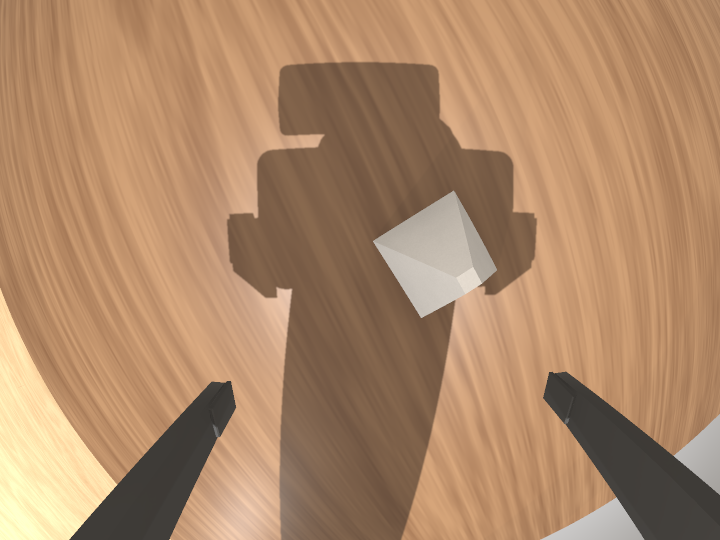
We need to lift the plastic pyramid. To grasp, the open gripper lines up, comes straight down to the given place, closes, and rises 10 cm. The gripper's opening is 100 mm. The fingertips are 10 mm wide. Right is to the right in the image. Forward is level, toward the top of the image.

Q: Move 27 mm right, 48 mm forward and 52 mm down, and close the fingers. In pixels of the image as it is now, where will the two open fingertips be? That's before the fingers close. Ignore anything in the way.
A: (331, 222) and (554, 225)

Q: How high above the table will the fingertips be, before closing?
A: 31 mm

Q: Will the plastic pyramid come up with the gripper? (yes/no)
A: no

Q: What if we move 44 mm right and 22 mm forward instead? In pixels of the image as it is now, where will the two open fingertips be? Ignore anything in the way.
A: (377, 331) and (650, 313)

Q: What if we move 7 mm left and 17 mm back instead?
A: (222, 434) and (516, 429)

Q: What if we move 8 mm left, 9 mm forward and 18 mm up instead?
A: (181, 398) and (558, 392)

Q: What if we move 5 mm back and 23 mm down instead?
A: (255, 374) and (515, 367)
